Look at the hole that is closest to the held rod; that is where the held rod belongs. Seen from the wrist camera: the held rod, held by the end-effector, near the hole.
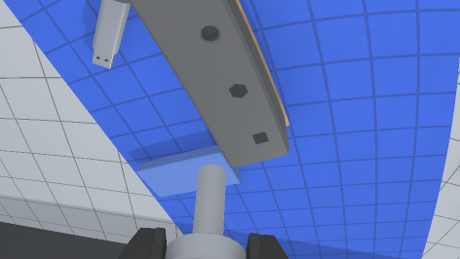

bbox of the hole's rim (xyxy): [200, 26, 218, 41]
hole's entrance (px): [209, 34]

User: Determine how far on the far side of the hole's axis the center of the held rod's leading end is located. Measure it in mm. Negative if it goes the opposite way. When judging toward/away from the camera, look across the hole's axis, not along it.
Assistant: 0
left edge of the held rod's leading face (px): [202, 170]
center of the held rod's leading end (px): [212, 170]
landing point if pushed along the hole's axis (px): [218, 34]
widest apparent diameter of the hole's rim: 18 px
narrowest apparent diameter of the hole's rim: 15 px
